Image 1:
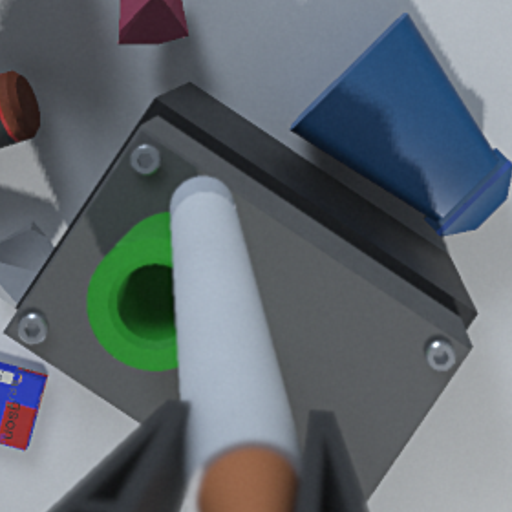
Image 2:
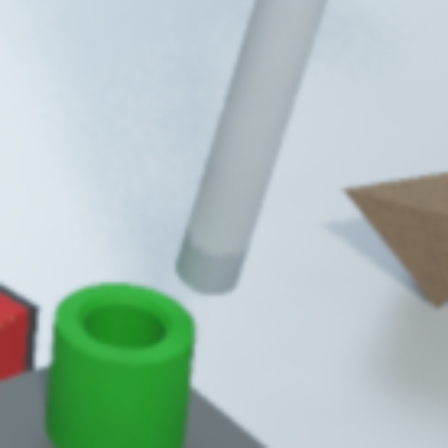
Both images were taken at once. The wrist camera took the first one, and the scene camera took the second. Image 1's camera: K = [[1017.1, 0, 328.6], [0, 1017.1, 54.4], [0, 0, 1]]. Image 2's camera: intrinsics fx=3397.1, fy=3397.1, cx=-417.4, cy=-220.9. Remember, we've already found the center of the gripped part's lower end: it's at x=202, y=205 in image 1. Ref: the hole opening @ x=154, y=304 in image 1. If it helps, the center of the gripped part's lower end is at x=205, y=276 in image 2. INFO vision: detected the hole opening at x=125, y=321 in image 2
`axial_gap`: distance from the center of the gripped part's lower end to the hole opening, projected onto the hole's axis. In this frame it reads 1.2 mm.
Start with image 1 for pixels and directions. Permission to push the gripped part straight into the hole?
Not yet. Tilt the gripped part's back end 10.0° to the left and 6.3° toward the top of the picture, pivoting on its leading end. Shift the gripped part 9.9 mm to the left and 20.3 mm toward the bottom of the picture. Then slide it straight in.
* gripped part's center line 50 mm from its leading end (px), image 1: x=217, y=301
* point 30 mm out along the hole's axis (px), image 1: x=123, y=353
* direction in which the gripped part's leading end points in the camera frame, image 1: [-0.17, -0.15, 0.97]
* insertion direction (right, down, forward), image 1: [0.00, -0.04, 1.00]
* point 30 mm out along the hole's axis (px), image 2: x=137, y=190
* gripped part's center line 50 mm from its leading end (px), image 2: x=264, y=86
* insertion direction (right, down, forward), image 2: [-0.01, 0.90, 0.43]
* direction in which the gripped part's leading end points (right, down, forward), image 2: [-0.12, 0.81, 0.58]
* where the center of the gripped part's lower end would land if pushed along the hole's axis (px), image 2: x=205, y=281
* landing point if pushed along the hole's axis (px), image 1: x=202, y=204
